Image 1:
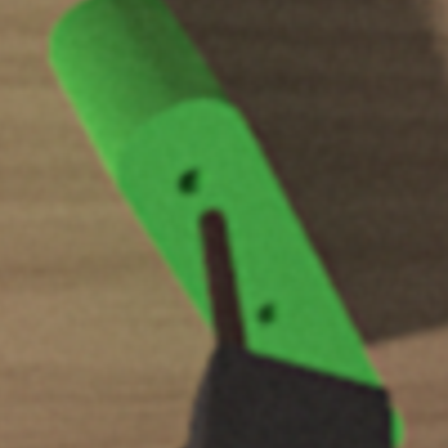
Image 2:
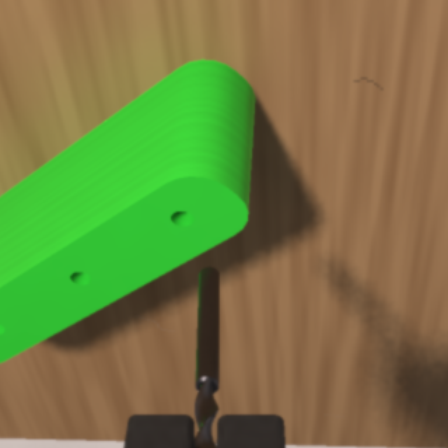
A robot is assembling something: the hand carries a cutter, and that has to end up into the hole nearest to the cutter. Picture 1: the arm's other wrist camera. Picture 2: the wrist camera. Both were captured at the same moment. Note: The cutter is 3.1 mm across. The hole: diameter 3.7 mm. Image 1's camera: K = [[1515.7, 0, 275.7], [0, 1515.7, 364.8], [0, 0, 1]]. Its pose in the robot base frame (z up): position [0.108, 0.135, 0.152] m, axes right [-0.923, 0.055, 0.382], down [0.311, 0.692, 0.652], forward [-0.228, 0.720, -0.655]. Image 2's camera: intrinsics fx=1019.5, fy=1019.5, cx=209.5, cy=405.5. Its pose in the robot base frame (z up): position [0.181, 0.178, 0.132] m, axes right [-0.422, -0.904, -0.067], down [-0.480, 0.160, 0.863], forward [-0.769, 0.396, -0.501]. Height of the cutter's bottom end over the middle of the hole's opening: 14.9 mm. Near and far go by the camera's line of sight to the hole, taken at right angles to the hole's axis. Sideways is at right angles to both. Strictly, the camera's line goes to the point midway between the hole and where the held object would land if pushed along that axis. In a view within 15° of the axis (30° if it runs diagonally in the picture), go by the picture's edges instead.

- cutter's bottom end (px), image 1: (211, 219)
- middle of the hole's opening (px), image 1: (192, 181)
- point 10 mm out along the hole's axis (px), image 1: (224, 235)
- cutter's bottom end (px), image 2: (209, 274)
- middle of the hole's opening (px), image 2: (182, 218)
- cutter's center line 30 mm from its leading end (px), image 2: (206, 412)
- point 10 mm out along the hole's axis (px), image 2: (177, 269)
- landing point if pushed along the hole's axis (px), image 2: (216, 197)
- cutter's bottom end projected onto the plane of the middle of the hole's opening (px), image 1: (162, 136)
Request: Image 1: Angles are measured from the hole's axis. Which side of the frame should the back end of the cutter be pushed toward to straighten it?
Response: Right
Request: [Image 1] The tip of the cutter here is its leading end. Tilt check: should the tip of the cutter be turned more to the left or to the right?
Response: left
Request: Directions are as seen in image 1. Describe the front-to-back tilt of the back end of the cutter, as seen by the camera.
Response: Leaning toward the camera
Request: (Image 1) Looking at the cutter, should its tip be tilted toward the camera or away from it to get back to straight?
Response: toward
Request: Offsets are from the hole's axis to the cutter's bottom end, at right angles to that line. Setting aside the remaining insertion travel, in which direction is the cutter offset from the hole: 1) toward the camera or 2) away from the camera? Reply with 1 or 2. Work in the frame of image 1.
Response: 1
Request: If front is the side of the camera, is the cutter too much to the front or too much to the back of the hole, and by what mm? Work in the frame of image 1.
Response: Too much to the front, 7.6 mm.
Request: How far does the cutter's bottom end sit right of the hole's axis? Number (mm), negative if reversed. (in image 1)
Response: -0.3
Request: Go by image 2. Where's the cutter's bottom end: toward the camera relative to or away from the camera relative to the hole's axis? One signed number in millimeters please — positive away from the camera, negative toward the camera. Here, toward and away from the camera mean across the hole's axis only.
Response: -5.8
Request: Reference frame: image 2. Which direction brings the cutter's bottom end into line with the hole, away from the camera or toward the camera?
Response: away
